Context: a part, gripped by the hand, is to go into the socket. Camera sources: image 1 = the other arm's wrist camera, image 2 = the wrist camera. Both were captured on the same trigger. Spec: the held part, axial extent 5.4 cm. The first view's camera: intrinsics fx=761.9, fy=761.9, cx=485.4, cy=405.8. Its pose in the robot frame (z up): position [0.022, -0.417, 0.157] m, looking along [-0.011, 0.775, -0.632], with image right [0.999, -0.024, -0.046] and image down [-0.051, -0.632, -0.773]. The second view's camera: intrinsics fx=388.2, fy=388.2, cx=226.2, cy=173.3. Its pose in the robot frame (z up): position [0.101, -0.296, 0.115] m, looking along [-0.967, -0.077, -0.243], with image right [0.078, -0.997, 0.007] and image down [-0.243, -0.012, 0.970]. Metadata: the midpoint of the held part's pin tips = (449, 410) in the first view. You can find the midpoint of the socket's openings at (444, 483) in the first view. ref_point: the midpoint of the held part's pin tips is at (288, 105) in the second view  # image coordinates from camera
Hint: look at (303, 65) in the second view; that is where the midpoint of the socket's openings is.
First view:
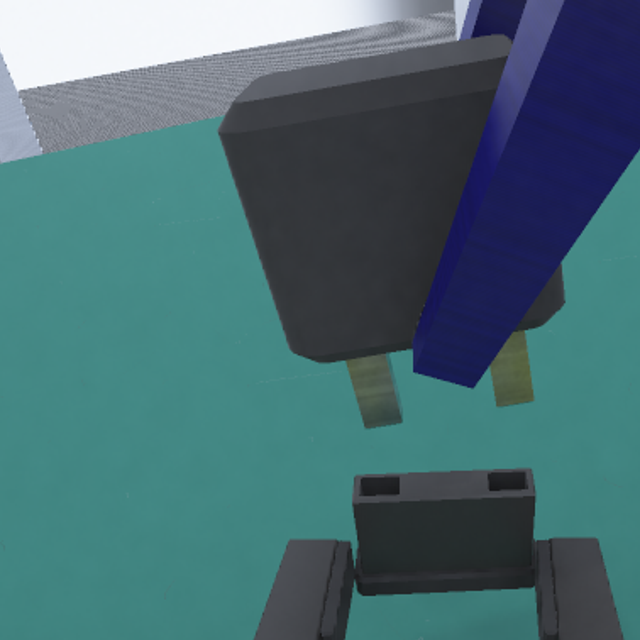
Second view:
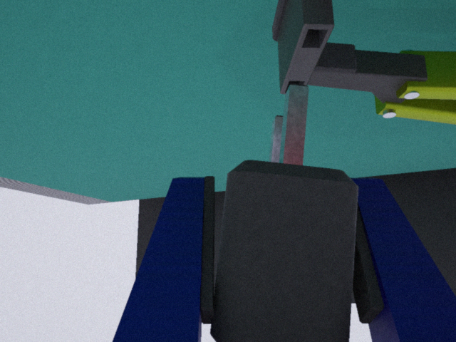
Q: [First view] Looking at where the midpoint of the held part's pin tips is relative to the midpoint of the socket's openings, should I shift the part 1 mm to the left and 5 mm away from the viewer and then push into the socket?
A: Not yet. That move goes the wrong way. Tilt the part's back end 8.4° to the right and 6.1° toward the viewer, pivoting on its tip. Move the part 1 mm to the left and 5 mm toward the viewer. Then guide it straight in.
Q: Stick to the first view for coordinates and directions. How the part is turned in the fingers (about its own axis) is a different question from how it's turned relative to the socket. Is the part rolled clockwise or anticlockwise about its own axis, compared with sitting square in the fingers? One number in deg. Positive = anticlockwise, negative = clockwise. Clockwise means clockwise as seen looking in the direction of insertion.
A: 0.4
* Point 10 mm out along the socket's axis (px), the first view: (442, 439)
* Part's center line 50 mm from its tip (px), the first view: (384, 97)
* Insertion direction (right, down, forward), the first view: [0.00, 0.78, 0.63]
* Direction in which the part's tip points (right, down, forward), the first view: [0.15, 0.83, 0.54]
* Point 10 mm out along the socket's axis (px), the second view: (305, 100)
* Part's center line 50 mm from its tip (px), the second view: (269, 317)
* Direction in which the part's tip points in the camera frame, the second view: [0.11, -0.98, 0.15]
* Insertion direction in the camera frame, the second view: [0.00, -0.96, 0.29]
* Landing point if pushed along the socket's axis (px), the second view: (285, 62)
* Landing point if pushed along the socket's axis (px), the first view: (451, 464)
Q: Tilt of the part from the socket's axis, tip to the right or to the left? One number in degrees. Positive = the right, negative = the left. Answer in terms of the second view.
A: 7.8
